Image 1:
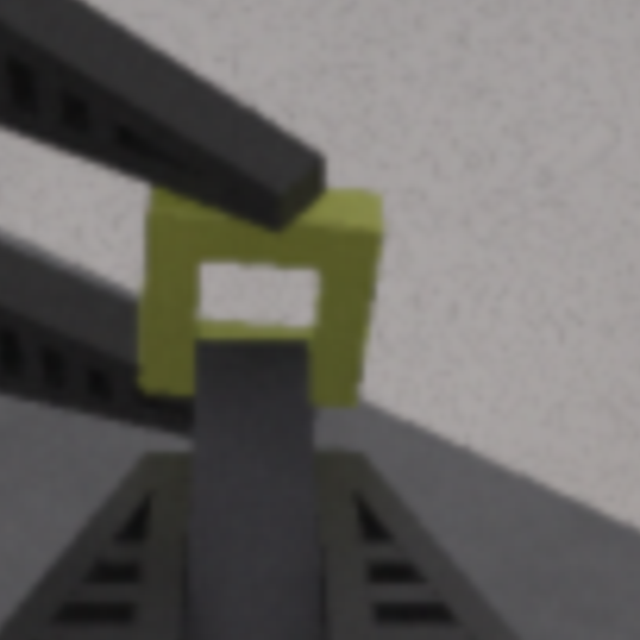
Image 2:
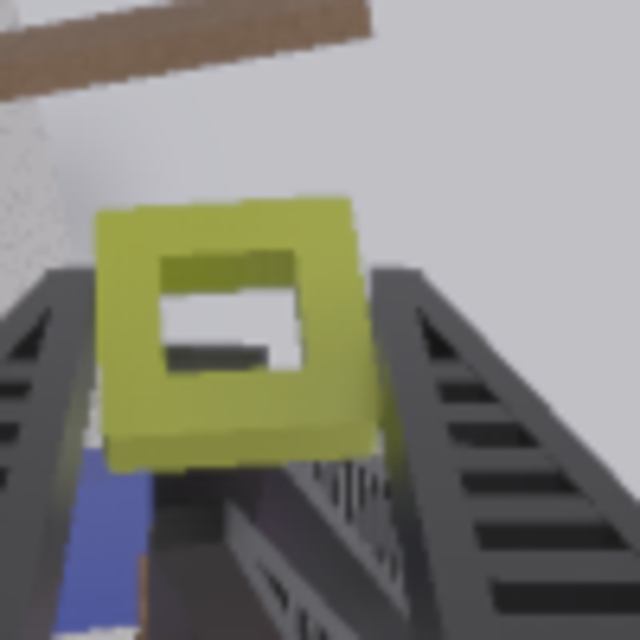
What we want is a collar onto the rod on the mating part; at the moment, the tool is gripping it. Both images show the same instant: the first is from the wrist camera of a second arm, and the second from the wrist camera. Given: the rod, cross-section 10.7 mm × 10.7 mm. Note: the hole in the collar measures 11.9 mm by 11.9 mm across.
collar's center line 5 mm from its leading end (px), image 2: (231, 319)
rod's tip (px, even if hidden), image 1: (252, 372)
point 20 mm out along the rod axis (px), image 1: (252, 243)
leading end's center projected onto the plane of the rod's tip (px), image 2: (227, 384)
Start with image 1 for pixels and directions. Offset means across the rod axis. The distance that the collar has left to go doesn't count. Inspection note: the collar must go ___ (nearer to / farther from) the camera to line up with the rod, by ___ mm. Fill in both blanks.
Farther from, 1 mm
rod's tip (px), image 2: (211, 388)
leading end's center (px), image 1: (256, 315)
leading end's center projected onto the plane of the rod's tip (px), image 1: (256, 361)
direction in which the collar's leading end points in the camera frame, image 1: [-0.06, 0.66, -0.75]
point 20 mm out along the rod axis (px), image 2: (223, 275)
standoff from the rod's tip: 7 mm
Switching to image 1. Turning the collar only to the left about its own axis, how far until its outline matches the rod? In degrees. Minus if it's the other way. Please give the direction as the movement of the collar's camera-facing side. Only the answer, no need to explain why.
4
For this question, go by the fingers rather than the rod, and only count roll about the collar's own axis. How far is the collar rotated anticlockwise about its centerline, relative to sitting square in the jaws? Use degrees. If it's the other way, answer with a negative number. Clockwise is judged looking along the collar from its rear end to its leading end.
4
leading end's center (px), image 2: (231, 349)
